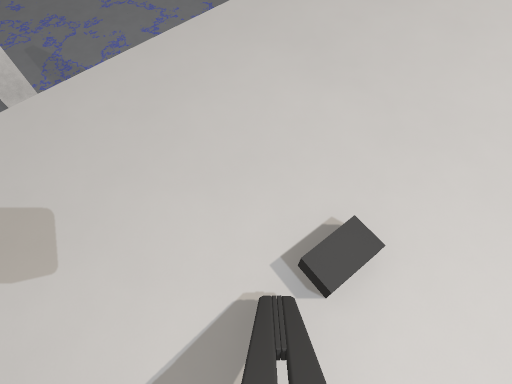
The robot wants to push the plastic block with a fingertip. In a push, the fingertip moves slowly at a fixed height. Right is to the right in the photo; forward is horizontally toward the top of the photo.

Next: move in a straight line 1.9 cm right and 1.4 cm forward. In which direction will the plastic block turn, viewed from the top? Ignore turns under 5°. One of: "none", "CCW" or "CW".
none

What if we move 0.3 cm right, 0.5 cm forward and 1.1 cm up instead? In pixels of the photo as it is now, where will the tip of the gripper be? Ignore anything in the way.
[284, 282]
